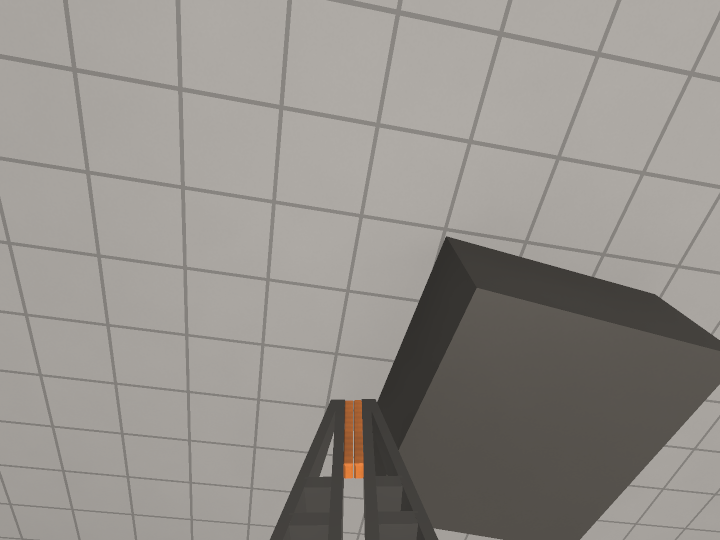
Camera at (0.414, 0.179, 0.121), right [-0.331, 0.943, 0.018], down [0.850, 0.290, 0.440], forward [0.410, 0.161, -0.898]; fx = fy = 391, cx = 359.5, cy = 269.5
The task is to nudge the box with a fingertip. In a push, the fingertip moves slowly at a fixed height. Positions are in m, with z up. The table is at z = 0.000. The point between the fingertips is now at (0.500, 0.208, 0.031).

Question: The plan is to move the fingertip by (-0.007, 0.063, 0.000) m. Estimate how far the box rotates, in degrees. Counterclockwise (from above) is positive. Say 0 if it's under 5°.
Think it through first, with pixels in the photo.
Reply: The push goes from (353, 406) to (541, 436).
In the photo, it goes mostly right.
The center of mass is at (512, 404). Projected to the push's height, it's at (527, 435).
The push's line passes through the center of mass.
Pushing right, through the center of mass, slides it with almost no turn.
Answer: 0

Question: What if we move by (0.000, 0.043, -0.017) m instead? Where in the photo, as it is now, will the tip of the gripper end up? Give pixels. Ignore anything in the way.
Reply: (465, 399)

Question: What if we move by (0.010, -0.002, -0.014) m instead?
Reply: (337, 394)
